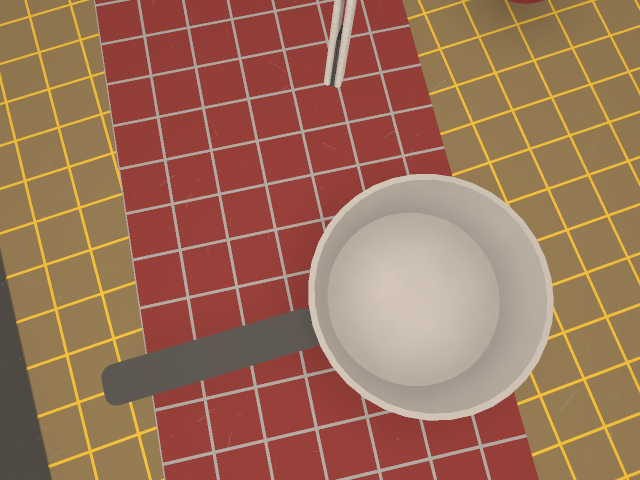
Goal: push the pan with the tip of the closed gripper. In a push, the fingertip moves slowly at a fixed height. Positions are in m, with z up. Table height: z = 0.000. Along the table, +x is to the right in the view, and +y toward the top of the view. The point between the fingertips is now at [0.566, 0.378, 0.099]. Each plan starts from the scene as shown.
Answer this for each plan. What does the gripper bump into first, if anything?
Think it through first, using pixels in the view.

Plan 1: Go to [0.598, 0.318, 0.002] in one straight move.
Path of the gripper's tip: [334, 78] to [376, 236]
Height above the table: 0.099 m to 0.002 m
After 0.073 m, a finger hits the pan at [367, 196].
Answer: The pan

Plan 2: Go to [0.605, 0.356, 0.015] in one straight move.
Path of the gripper's tip: [334, 78] to [387, 176]
Height above the table: 0.099 m to 0.015 m
Nothing is in the way.
Answer: Nothing
